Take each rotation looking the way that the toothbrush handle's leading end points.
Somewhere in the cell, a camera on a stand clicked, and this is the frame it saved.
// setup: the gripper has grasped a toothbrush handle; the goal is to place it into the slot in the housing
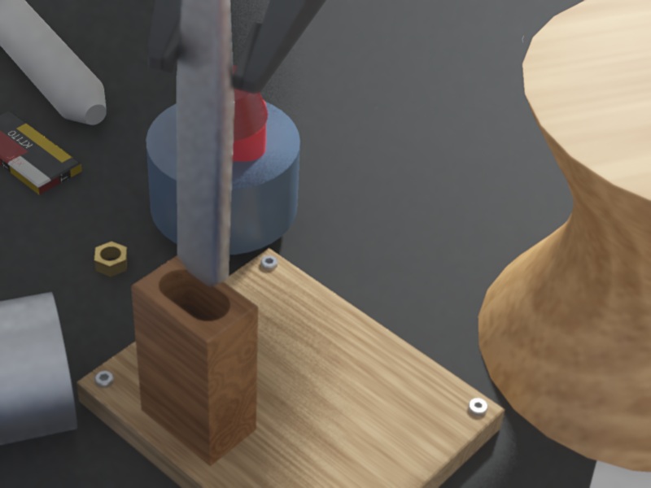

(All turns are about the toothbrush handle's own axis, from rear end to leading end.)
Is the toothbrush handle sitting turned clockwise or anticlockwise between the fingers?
clockwise
